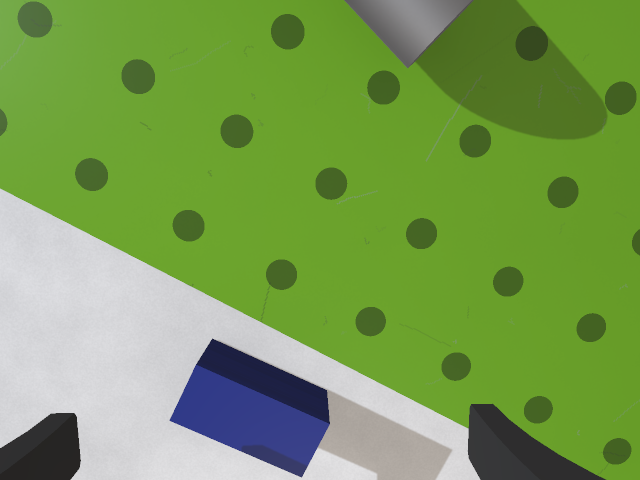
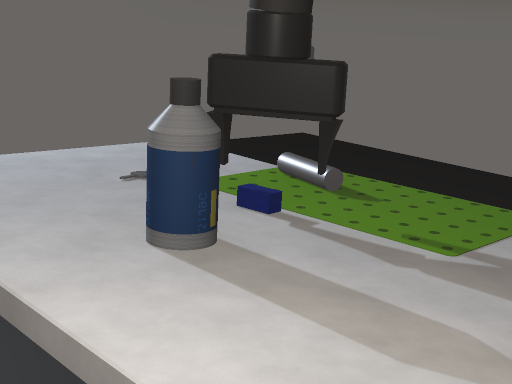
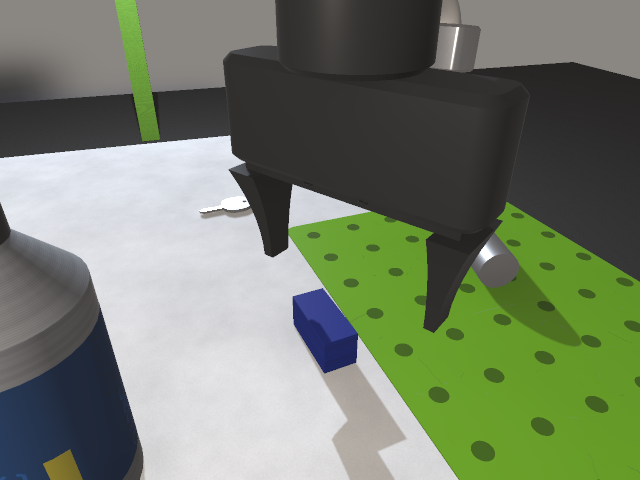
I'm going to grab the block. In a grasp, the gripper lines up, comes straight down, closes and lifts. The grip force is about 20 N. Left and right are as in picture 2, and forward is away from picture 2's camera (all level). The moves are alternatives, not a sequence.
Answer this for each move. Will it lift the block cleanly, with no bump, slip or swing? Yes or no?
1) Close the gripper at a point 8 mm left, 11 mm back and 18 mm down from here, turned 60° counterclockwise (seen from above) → No
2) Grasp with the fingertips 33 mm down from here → Yes
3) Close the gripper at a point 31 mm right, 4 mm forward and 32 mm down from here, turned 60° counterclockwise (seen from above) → No
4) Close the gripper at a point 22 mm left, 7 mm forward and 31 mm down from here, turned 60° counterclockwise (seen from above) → Yes
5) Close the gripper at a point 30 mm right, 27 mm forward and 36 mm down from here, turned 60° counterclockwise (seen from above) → No
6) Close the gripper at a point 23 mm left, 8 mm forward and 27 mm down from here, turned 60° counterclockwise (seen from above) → Yes
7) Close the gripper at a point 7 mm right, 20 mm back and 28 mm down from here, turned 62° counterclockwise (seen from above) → Yes
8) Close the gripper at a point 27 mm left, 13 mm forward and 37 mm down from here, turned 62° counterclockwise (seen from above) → Yes
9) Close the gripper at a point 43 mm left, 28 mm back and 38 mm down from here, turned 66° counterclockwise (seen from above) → Yes
